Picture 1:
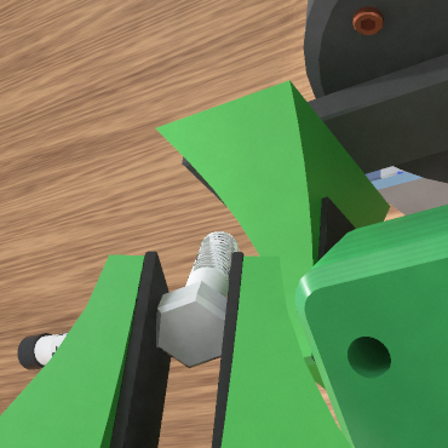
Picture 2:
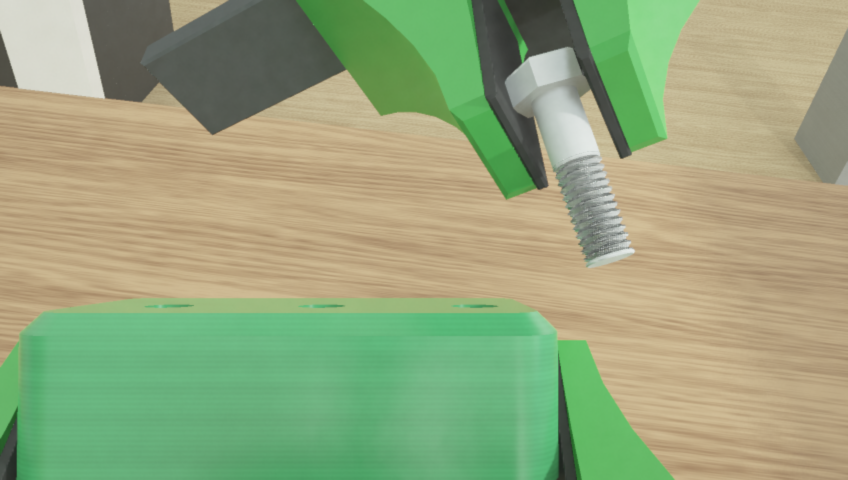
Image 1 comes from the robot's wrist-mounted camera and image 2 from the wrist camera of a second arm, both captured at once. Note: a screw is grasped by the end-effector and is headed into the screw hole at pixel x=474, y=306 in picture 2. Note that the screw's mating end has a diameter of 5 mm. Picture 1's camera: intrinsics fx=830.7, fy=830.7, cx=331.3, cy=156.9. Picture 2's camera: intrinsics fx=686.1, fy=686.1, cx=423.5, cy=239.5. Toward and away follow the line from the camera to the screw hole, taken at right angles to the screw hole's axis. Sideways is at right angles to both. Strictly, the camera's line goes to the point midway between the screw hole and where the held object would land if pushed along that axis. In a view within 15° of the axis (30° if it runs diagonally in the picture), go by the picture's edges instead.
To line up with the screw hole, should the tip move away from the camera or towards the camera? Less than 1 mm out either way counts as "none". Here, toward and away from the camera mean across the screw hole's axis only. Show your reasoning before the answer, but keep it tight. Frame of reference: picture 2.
Picture 2: tip at (610, 260), screw hole at (474, 306)
Picture 1: tip at (220, 248), screw hole at (368, 357)
Let g be the gap along the axis, d the offset away from picture 2's camera, and s the offset to the right in picture 2
s ≈ 14.8 mm
In picture 2 it looks 4.5 mm out along the axis: 1.0 g + 0.07 d - 0.01 s = 4.5
In picture 1 it looks -23.3 mm across the axis (right is positive): 0.65 d - 0.76 s = -23.3
Solving: g = 5.9 mm, d = -18.5 mm
Answer: Away
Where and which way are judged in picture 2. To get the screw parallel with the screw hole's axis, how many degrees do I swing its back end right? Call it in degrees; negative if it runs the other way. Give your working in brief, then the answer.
Tip at (610, 260)
20 mm back along its center line: (546, 77)
If it were straight, that would be at (608, 55)
The difference has a component of 60.4 px left
At about 10.19 px/mm, that's 60.4 / 10.19 = 5.9 mm
Its back end leans asin(5.9 / 20) = 17° that way, so its tip points right
Answer: 17
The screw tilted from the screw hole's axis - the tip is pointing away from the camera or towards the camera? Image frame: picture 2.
Towards
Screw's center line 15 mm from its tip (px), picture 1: (201, 305)
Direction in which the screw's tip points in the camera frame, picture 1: [0.01, -0.32, 0.95]
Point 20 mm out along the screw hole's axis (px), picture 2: (474, 148)
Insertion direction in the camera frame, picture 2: [0.00, 1.00, -0.03]
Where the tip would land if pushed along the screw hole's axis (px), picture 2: (610, 321)
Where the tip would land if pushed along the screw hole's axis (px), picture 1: (240, 233)
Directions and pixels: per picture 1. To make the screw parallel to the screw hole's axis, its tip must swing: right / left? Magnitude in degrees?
17 degrees right
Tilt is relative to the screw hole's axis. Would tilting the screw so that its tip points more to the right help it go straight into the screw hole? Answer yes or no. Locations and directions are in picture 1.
yes
